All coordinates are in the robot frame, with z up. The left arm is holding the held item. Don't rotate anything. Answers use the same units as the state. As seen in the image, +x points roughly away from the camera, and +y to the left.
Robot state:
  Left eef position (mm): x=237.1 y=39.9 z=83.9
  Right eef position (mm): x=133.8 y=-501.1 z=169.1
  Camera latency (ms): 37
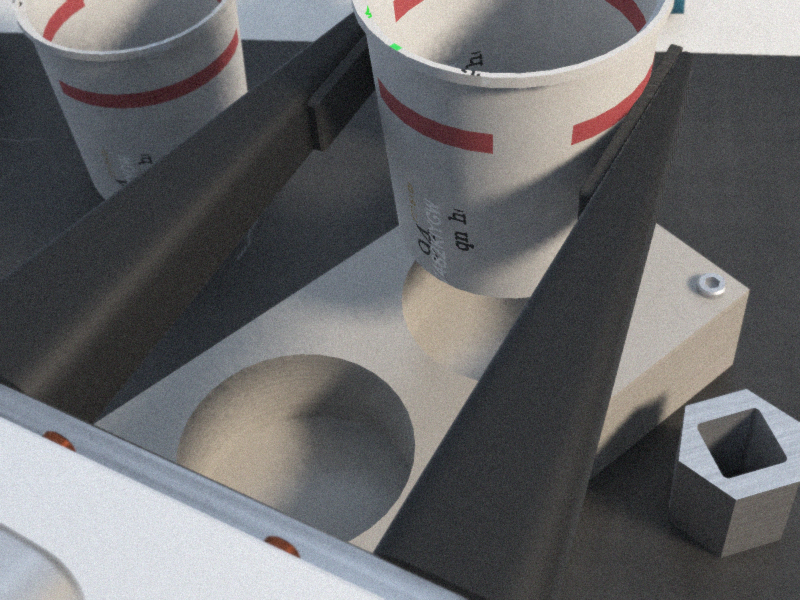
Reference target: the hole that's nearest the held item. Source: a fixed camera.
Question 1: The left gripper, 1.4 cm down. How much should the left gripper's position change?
x=0.0 y=0.0 z=-14.0
